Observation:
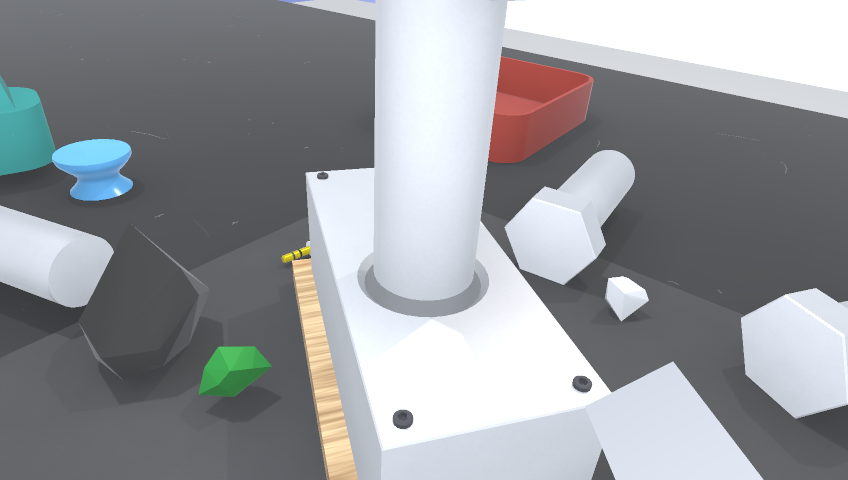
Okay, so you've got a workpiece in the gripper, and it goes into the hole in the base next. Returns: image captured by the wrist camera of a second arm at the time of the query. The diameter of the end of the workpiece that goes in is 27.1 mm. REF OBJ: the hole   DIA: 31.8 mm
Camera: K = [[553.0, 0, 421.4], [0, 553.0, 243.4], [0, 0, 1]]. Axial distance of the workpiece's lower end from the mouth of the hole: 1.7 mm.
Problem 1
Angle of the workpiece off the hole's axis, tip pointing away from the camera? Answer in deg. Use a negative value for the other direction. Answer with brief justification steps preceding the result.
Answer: If it were straight, the workpiece would be seen about 56° from end-on
It's seen about 56° from end-on
Its back end leans 56 - 56 = 0°
Answer: 0

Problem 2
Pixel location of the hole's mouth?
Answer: (423, 275)

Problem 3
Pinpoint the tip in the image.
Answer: (423, 269)

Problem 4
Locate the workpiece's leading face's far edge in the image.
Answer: (425, 243)

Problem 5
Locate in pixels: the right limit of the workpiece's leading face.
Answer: (473, 273)

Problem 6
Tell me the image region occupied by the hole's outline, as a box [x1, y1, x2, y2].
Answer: [364, 244, 481, 311]

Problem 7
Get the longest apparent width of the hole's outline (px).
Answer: 117 px

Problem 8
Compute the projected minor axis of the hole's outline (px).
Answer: 67 px

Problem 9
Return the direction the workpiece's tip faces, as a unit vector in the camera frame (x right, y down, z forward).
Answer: [-0.05, 0.85, 0.53]

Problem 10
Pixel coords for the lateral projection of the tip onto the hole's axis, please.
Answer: (423, 269)

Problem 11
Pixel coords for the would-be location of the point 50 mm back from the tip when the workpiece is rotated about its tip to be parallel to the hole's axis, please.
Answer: (436, 84)

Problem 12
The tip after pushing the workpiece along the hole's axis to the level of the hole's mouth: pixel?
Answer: (423, 275)
